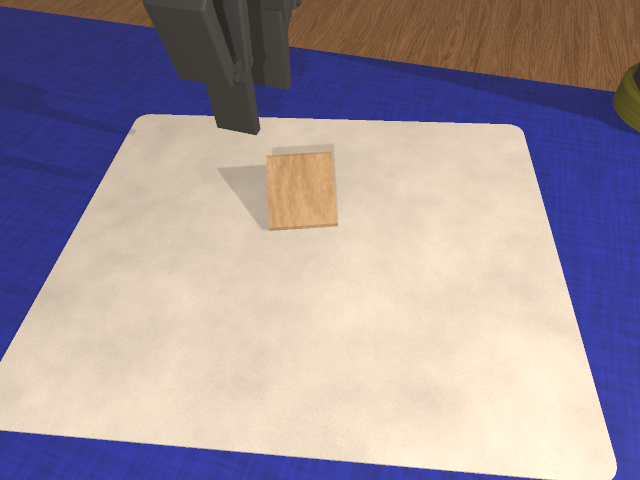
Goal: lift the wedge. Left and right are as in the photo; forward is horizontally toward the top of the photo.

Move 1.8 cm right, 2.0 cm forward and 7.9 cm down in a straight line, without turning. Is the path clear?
No.
